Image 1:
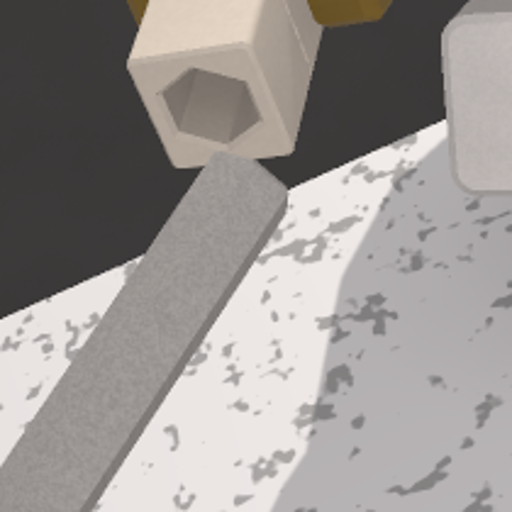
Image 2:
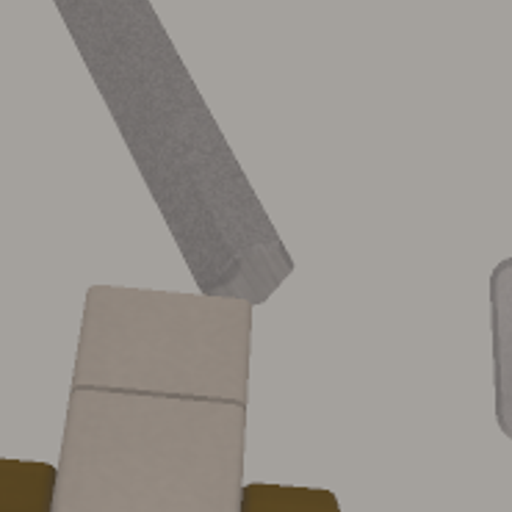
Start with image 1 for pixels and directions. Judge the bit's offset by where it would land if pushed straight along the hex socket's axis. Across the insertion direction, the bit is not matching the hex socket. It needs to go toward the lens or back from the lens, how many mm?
Back from the lens, 3.0 mm.
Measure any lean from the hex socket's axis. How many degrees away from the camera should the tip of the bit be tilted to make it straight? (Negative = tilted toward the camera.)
23°
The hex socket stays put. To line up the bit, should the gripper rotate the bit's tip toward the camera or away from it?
Rotate the tip 23° away from the camera.
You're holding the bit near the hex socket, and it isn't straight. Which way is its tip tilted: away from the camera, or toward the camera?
toward
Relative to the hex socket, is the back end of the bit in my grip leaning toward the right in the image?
No
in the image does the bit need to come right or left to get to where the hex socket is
left
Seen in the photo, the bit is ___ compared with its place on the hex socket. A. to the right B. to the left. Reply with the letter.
A
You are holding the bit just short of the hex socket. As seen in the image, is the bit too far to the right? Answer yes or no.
Yes
